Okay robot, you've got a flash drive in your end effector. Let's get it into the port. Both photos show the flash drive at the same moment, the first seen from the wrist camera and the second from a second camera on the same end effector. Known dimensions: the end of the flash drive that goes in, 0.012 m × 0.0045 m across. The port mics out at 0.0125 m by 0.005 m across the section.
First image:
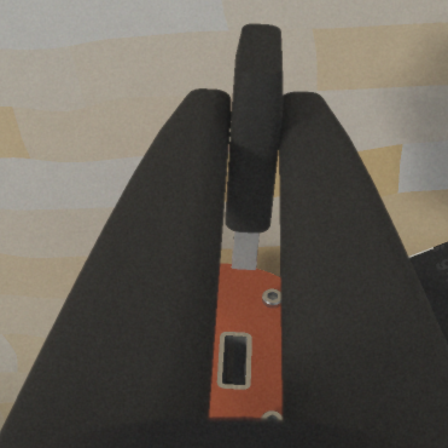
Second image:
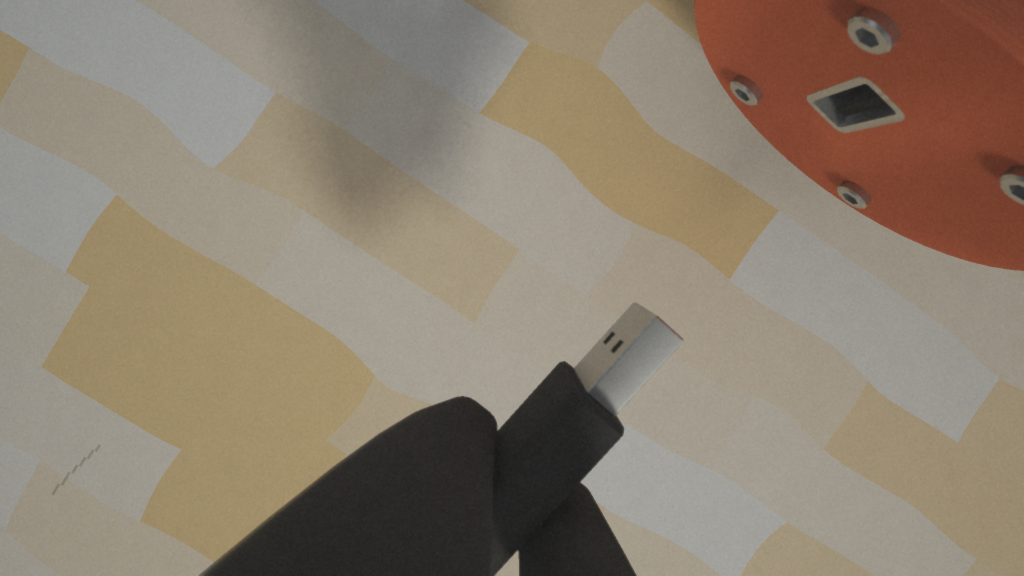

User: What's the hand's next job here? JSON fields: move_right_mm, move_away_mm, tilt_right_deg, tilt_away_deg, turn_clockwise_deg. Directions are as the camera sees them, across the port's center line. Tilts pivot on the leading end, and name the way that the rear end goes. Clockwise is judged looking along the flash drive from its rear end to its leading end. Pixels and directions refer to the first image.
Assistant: {"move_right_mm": 0.0, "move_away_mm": 0.0, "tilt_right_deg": 0, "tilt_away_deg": 0, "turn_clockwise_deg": 0}
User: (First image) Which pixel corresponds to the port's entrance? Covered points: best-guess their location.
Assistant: (234, 359)
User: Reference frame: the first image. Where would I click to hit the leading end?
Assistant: (244, 246)
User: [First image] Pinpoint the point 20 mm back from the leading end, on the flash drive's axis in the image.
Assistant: (251, 164)
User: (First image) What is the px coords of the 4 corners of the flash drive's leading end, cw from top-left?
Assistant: (233, 223), (257, 224), (256, 271), (231, 269)
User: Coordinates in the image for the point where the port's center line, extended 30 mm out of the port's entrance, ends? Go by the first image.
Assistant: (243, 261)
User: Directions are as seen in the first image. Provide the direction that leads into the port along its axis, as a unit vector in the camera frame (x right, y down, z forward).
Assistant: [-0.06, 0.80, 0.60]
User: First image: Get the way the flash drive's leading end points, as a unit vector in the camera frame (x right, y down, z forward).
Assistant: [-0.06, 0.80, 0.60]
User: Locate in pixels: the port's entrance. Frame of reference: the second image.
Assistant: (851, 106)
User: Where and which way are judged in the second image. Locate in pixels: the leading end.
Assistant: (658, 319)
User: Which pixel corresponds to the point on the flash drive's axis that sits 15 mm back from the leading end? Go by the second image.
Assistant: (575, 410)
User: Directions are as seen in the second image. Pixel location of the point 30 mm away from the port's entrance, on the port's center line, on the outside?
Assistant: (680, 295)
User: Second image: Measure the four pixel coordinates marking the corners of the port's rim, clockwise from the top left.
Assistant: (812, 101), (866, 82), (898, 113), (839, 127)
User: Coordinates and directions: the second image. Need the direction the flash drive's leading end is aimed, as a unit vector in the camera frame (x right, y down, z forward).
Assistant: [0.66, -0.75, -0.06]
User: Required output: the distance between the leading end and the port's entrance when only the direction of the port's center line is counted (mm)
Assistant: 33.9 mm
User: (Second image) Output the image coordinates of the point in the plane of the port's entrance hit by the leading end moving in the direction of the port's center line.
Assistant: (851, 106)
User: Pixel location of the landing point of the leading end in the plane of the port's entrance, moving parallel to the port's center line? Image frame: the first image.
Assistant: (235, 359)
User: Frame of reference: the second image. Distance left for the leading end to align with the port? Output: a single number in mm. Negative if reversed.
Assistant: 0.0
